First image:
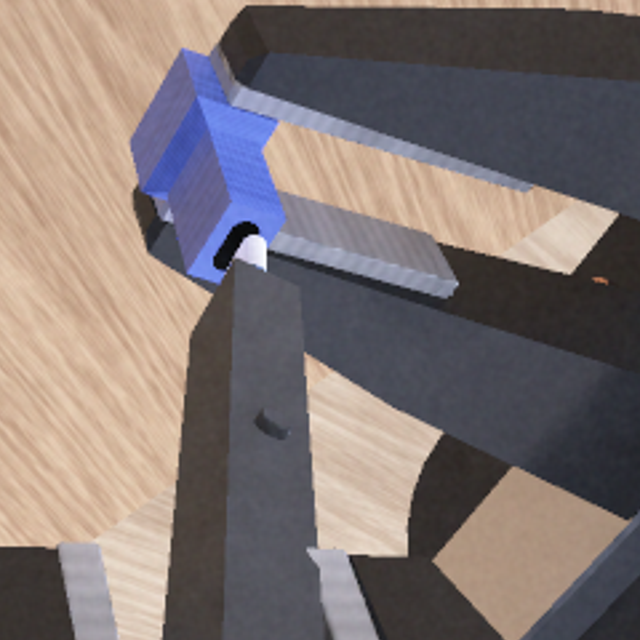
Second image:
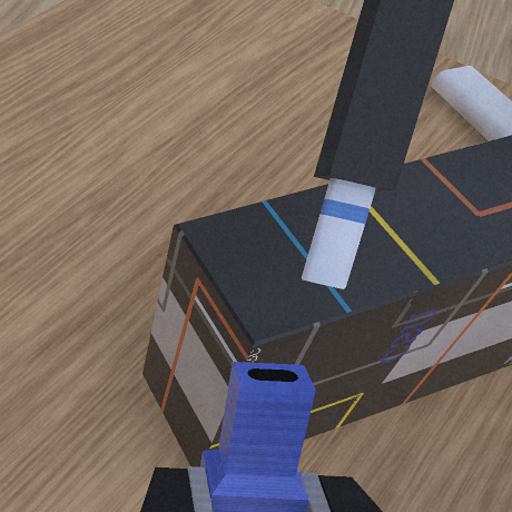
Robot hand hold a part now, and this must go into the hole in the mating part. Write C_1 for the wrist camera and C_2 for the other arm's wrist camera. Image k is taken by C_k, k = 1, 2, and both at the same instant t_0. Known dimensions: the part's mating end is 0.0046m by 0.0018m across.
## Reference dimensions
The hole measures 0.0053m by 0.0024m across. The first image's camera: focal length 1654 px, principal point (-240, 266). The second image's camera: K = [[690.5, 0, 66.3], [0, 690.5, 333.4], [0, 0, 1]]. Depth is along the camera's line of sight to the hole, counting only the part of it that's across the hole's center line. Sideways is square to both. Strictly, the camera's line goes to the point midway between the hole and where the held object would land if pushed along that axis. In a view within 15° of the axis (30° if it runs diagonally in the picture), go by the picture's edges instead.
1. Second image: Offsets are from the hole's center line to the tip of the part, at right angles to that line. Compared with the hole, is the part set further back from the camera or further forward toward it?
Further back
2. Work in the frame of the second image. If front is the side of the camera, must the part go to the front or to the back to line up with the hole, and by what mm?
To the front, 5 mm.
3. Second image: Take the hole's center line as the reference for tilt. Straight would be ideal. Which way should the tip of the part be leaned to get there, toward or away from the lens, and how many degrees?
Away from the lens, 20°
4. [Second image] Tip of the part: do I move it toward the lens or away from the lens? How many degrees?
Away from the lens, 20°
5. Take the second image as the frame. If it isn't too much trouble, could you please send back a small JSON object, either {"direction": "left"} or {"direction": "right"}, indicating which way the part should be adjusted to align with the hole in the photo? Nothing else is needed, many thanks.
{"direction": "left"}
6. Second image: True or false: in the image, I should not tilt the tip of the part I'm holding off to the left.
True
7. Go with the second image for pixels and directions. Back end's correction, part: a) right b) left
b
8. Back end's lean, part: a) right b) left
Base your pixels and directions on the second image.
a
